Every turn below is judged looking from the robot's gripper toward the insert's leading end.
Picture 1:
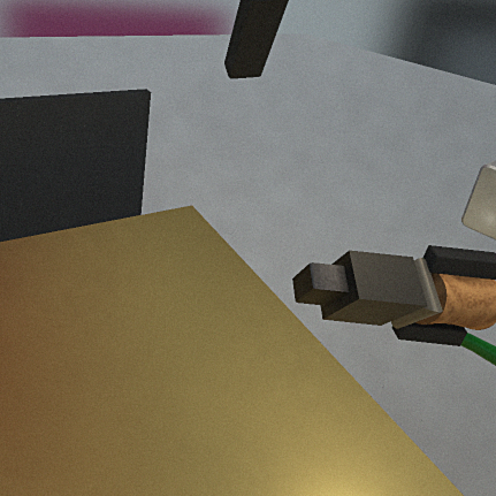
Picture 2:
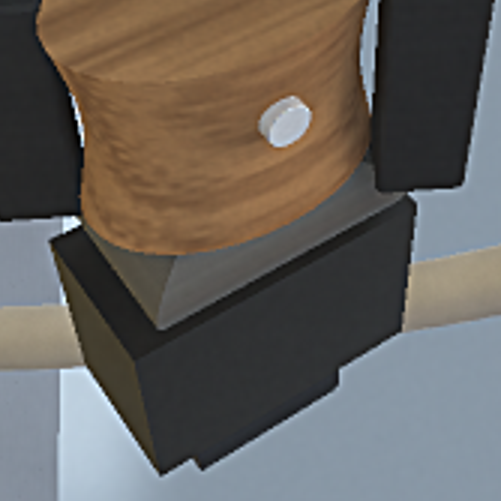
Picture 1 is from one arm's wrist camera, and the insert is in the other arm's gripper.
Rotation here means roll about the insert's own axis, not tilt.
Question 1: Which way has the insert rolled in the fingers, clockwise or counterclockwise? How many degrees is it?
28.9° counterclockwise
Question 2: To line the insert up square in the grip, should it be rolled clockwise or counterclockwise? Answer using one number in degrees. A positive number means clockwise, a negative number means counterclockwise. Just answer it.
28.9
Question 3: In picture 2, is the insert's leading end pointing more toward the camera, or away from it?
away
